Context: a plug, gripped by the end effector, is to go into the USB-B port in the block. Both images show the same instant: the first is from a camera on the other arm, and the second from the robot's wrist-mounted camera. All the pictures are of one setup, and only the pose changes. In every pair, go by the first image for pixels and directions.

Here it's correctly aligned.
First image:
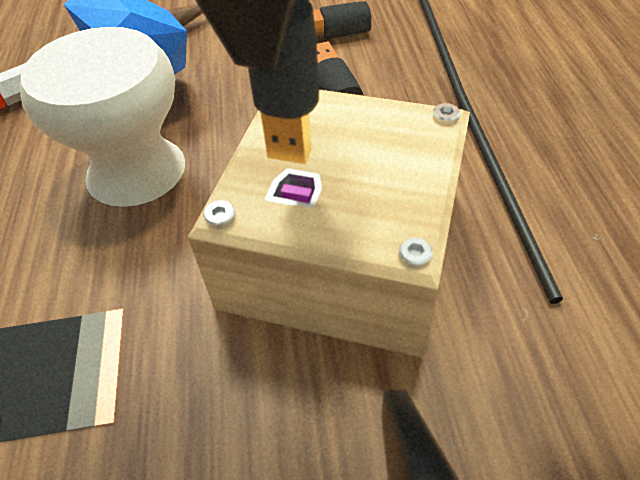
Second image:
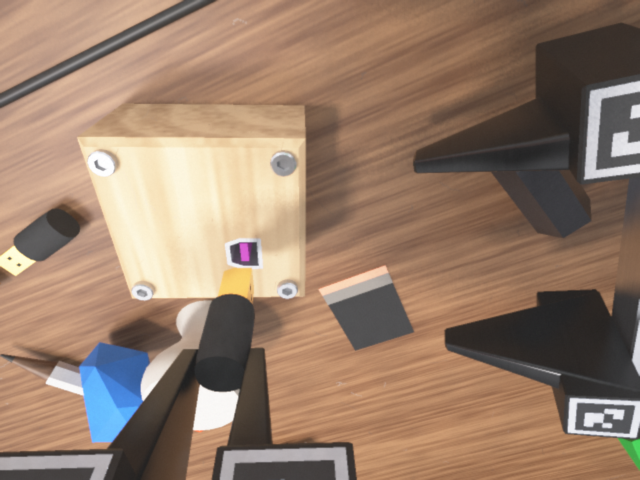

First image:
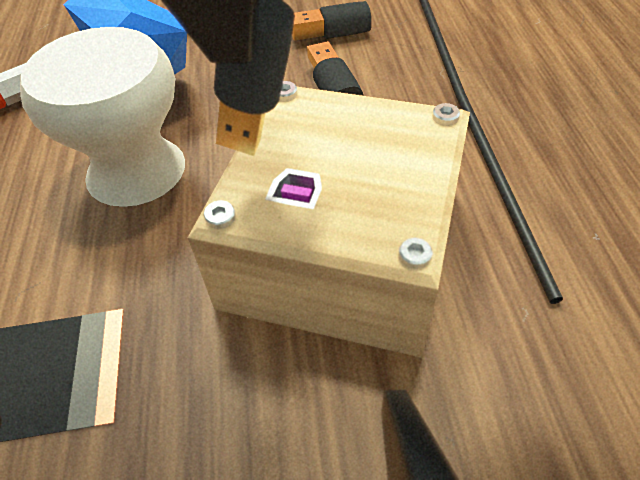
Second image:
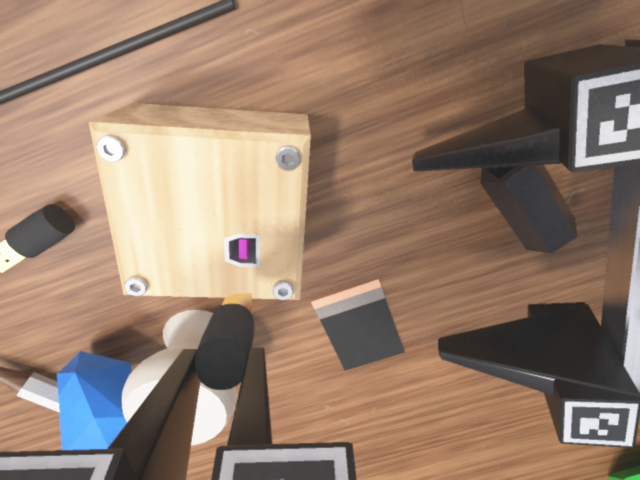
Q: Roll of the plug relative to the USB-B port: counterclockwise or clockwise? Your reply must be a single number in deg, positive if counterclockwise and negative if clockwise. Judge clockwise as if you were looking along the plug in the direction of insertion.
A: 3.3
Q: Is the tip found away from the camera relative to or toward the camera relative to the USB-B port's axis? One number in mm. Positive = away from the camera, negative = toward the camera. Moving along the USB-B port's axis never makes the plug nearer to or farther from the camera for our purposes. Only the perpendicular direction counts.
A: 4.5
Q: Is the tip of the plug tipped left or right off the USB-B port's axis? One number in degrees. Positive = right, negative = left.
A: -14.2
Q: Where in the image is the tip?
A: (240, 138)
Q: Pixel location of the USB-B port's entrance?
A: (296, 187)

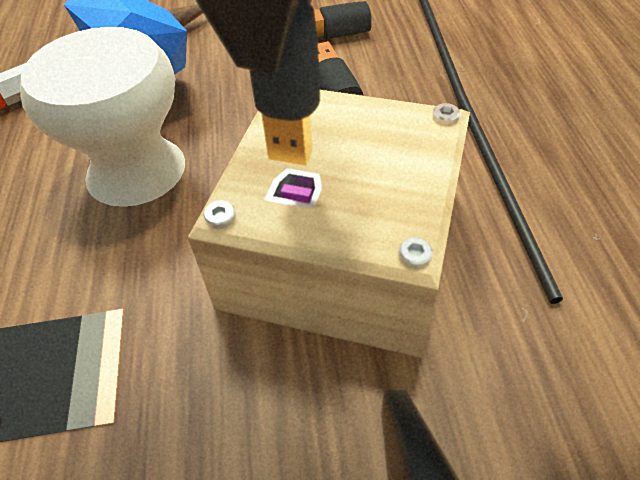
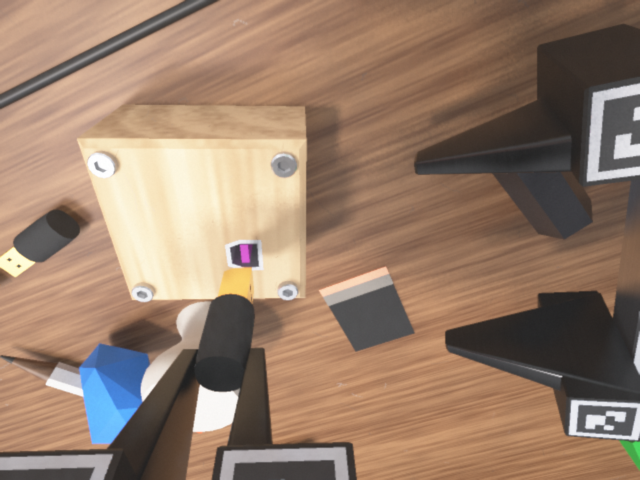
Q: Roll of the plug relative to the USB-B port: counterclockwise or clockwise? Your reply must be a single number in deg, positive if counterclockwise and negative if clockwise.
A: 0.0
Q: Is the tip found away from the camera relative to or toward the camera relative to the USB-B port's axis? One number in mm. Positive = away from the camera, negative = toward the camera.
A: 0.1
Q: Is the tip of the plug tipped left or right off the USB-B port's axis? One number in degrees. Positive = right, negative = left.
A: -0.2
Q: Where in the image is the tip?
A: (292, 151)
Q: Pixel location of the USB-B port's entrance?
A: (296, 187)

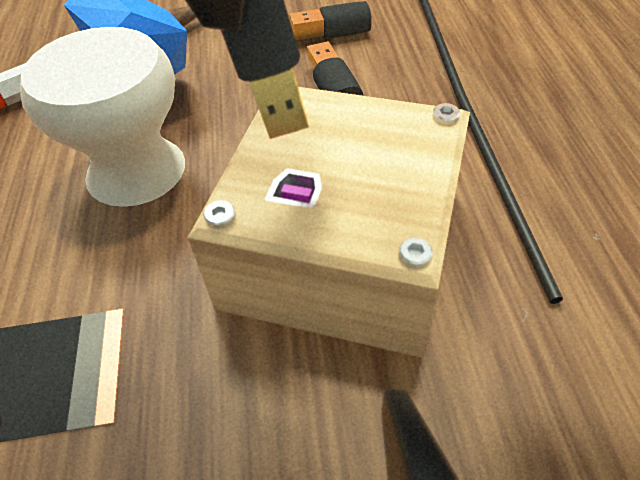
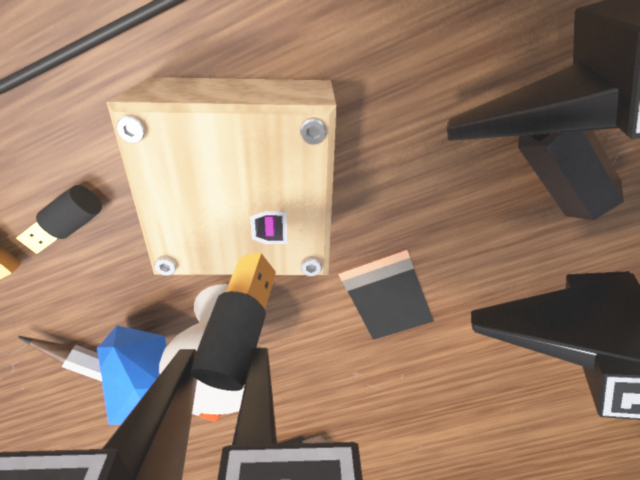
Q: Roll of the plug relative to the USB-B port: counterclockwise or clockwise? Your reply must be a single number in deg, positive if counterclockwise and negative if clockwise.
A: 22.2
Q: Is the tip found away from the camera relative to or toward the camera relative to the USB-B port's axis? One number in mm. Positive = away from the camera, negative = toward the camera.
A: 1.9
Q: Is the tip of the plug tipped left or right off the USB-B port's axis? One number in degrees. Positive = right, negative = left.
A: 11.6
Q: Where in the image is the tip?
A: (289, 126)
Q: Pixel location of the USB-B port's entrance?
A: (296, 187)

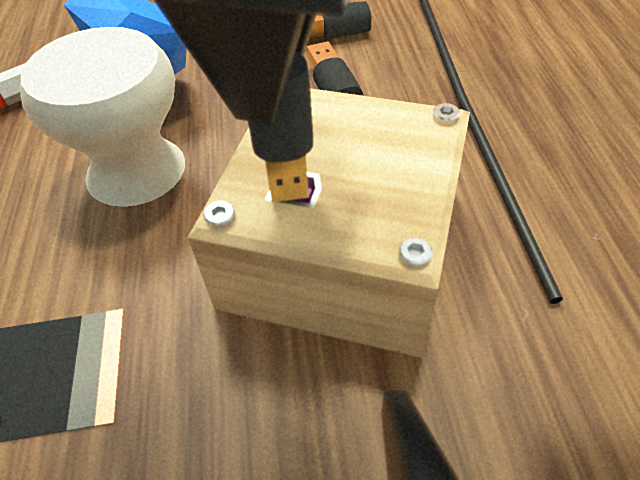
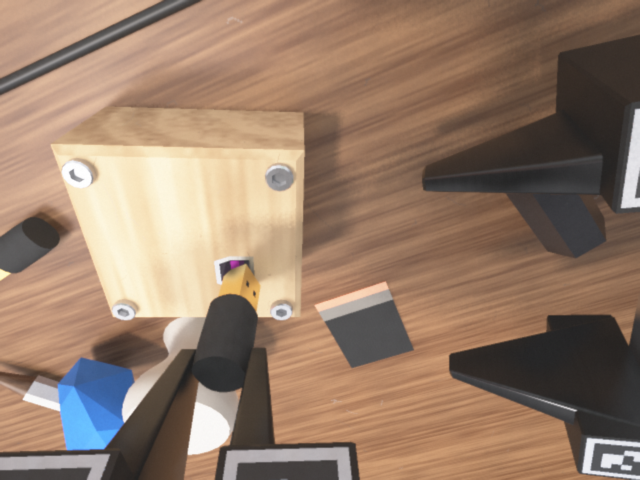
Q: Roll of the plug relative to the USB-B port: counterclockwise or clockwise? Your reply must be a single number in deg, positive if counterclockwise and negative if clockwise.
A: 25.2
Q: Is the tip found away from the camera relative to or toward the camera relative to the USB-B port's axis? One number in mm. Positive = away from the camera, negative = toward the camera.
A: -1.1
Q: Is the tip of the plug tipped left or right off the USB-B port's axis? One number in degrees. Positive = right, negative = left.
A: -0.4
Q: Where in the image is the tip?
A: (288, 188)
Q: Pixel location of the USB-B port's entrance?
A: (296, 187)

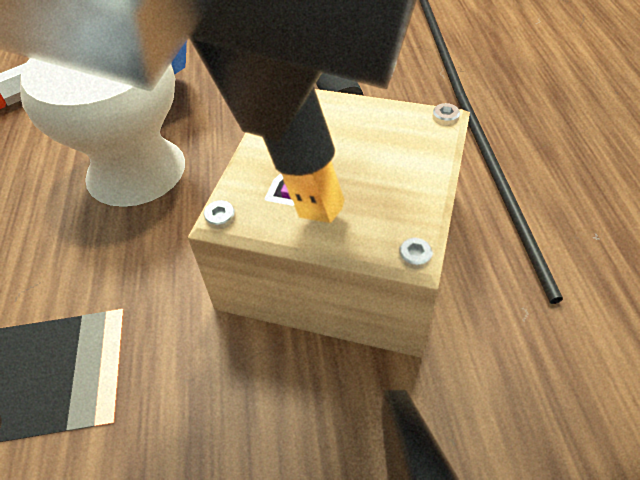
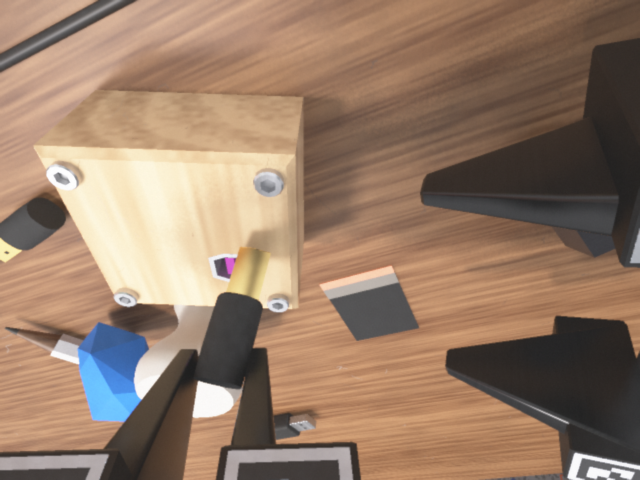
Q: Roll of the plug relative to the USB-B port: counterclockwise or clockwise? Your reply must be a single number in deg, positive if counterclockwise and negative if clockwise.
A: -16.0
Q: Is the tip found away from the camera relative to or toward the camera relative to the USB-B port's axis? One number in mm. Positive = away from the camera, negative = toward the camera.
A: -10.1
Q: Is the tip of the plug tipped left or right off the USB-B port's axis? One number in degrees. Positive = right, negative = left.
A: 14.3
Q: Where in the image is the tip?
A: (324, 210)
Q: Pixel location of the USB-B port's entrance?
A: (296, 187)
